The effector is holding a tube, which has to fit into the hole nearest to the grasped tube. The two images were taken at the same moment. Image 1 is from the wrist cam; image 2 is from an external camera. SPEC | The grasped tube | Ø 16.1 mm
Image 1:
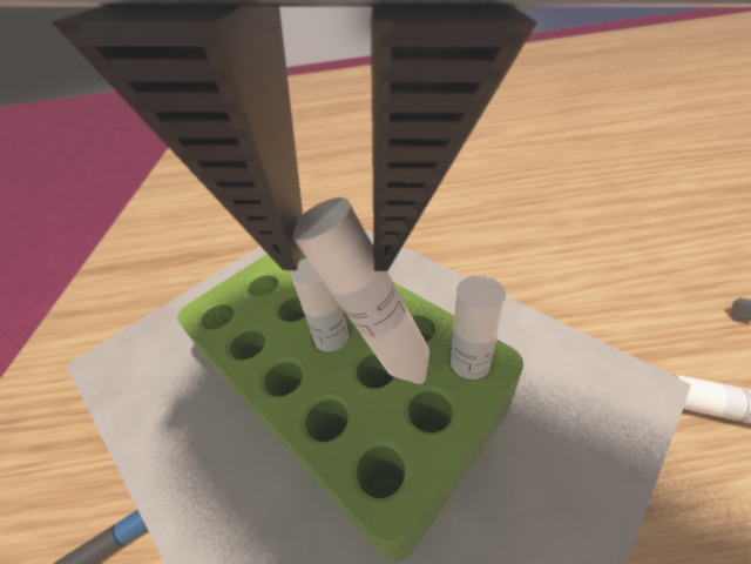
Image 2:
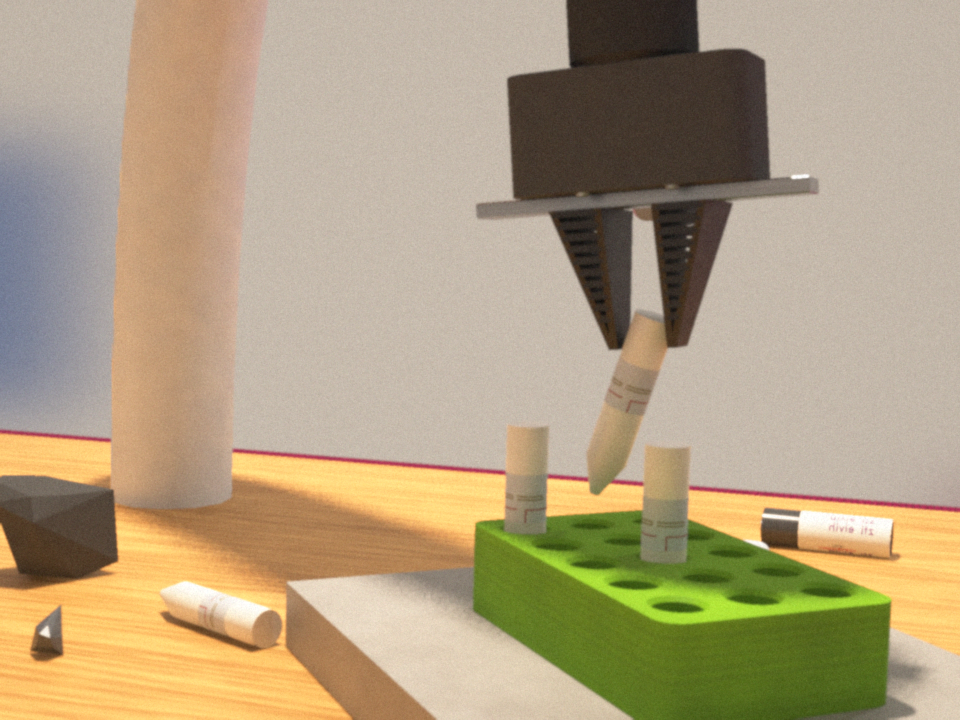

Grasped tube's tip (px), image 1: (420, 379)
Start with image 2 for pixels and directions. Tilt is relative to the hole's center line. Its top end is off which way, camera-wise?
Toward the camera.
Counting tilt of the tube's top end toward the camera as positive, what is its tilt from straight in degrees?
8°
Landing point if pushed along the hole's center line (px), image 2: (593, 527)
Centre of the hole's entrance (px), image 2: (589, 523)
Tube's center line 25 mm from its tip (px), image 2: (614, 434)
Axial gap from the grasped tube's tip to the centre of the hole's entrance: 13 mm
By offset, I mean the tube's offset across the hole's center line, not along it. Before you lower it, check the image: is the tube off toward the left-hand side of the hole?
No
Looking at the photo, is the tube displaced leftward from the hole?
No
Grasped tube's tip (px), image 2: (594, 493)
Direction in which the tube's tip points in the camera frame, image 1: [0.40, 0.69, 0.61]
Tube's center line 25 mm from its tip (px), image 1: (394, 338)
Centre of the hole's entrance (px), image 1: (429, 409)
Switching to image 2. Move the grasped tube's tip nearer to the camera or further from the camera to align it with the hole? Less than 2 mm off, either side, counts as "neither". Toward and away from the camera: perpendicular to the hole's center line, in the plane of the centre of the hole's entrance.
Further
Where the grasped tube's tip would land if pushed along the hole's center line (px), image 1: (420, 397)
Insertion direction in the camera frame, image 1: [0.10, 0.72, 0.69]
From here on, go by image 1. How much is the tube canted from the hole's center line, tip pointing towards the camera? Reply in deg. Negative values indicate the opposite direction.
1
